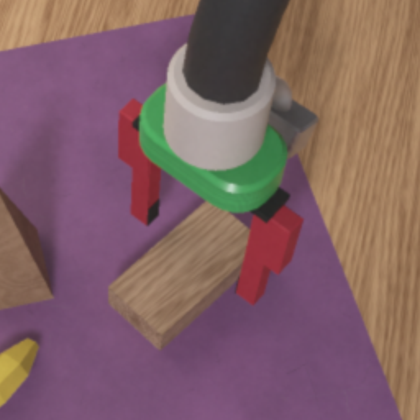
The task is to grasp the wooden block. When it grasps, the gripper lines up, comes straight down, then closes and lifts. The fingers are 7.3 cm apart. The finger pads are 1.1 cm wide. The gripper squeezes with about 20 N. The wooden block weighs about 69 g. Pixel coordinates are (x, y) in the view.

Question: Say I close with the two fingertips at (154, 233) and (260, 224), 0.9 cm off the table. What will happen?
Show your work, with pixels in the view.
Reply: Way in: clear.
The fingers overlap it by 1.6 cm from their tips.
They meet a corner or a slope.
That's too steep for friction to hold.
Answer: It slips out as the fingers close.
